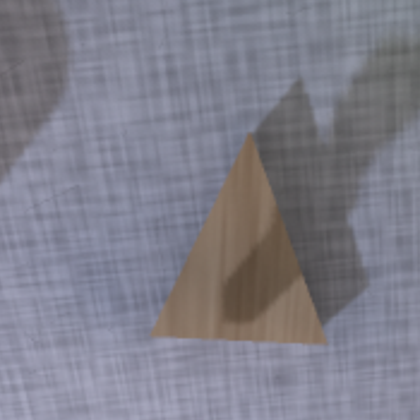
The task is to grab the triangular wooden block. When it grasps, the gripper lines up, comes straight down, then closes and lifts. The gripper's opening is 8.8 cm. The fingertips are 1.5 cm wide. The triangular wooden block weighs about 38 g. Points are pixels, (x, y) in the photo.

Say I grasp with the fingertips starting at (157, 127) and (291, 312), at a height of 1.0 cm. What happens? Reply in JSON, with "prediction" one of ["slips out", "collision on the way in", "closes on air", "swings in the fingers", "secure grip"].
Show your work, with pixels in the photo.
Way in: a finger hits the triangular wooden block at (311, 310).
Answer: {"prediction": "collision on the way in"}
